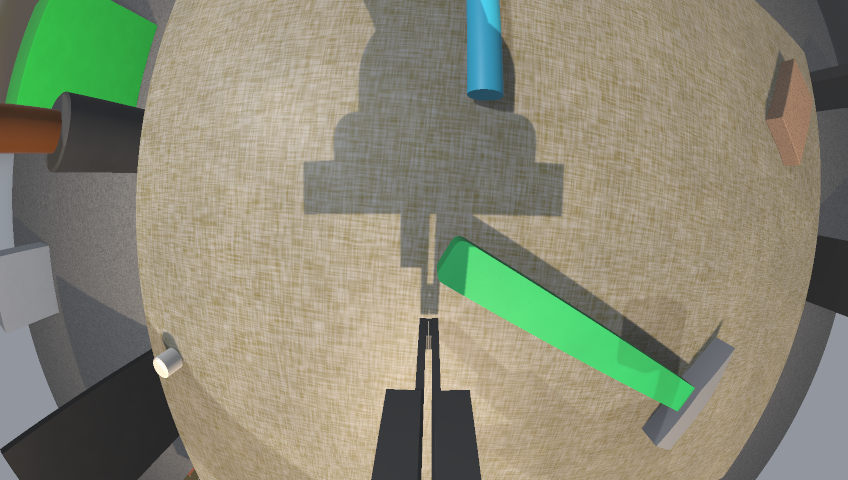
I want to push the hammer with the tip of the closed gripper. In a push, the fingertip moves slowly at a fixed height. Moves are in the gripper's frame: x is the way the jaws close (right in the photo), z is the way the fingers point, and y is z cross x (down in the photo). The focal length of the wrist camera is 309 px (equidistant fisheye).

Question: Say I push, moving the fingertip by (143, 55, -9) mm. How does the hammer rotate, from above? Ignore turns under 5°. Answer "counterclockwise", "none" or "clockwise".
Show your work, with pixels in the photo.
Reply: The push goes from (428, 325) to (627, 385).
In the photo, it goes mostly right.
The center of mass is at (677, 397).
The push's line passes through the center of mass.
Pushing right, through the center of mass, slides it with almost no turn.
Answer: none

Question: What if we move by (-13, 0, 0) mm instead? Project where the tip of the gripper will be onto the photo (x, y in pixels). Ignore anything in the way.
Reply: (406, 324)

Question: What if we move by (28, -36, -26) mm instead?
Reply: (494, 287)
